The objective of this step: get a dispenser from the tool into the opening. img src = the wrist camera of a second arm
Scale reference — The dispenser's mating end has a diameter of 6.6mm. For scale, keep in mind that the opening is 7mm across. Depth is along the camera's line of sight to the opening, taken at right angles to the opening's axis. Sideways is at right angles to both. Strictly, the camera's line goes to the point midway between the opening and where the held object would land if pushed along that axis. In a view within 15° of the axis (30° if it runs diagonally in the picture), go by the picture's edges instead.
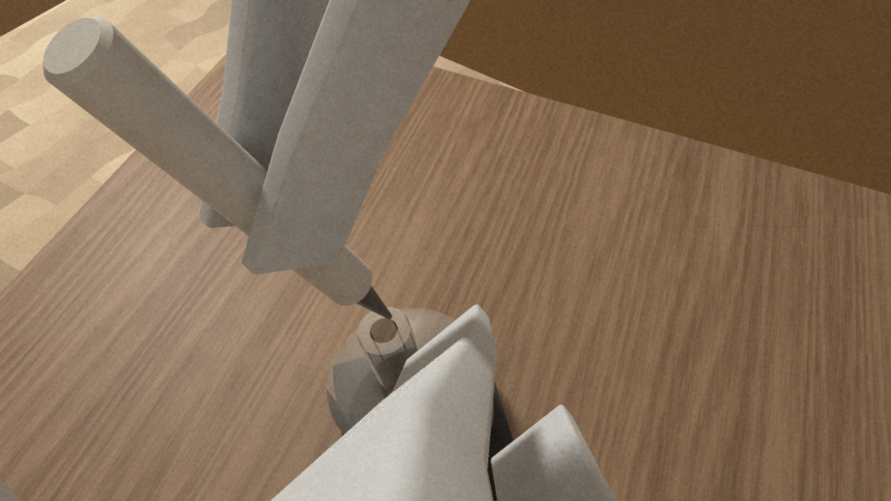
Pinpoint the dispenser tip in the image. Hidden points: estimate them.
(389,316)

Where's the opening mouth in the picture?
(383,330)

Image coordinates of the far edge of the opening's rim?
(378,319)

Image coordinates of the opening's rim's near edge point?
(388,341)

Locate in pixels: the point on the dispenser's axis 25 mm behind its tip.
(341,275)

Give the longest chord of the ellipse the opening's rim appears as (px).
29 px

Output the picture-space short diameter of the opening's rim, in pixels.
24 px

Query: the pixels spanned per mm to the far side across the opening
3.4

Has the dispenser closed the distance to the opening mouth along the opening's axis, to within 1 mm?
no

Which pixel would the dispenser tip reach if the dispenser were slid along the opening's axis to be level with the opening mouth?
(397,335)

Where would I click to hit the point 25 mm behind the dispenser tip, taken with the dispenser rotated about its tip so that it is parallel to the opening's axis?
(363,254)

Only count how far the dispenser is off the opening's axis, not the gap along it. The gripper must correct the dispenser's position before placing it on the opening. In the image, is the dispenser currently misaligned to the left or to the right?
To the right

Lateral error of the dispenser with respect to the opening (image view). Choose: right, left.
Right

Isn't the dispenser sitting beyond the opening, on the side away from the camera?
No

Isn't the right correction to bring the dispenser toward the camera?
No

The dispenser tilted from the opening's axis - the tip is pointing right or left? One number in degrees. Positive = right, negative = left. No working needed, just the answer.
13

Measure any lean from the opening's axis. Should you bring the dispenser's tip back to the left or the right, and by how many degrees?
The left, 13°

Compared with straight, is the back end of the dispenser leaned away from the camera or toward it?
Toward the camera
